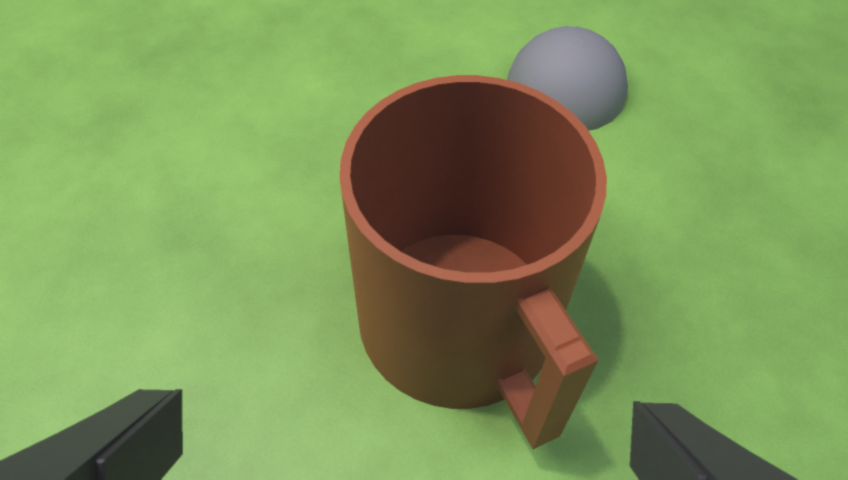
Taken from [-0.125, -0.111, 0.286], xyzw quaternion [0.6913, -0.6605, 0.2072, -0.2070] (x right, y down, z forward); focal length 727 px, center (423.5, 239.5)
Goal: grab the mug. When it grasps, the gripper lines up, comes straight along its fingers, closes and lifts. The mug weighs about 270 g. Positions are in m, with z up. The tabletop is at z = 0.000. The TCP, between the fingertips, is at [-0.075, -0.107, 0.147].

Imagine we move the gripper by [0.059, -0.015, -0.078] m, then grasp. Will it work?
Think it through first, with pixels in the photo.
Open fingertips: [331, 335] and [597, 342]
Their height above the table: 0.069 m
Way in: clear.
The fingers overlap it by 0.027 m from their tips.
Width at the pads: 0.013 m
Once gripped, the pads press on it head-on.
Weight: about 270 g
Center of mass: [469, 274]
The pads can hold that.
Answer: Yes.
